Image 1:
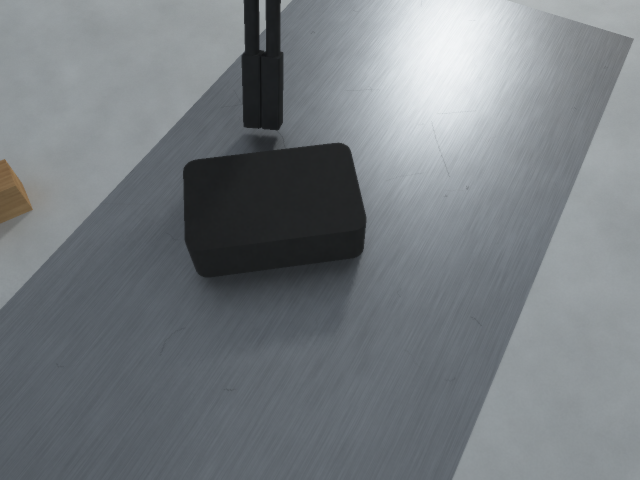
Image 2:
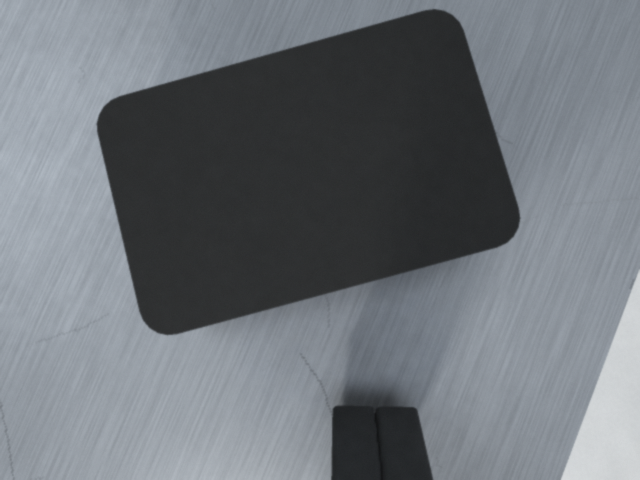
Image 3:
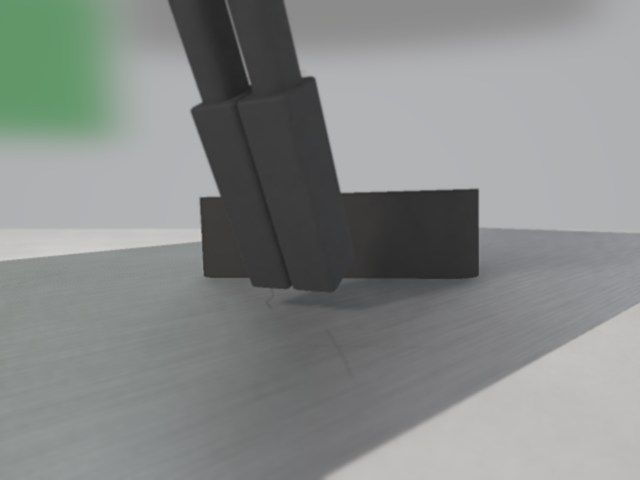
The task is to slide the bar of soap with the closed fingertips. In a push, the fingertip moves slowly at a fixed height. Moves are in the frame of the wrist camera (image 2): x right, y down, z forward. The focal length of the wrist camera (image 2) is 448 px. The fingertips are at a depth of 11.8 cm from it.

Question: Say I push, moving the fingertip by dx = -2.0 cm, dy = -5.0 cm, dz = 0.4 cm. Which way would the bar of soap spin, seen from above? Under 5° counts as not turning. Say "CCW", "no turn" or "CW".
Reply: CW
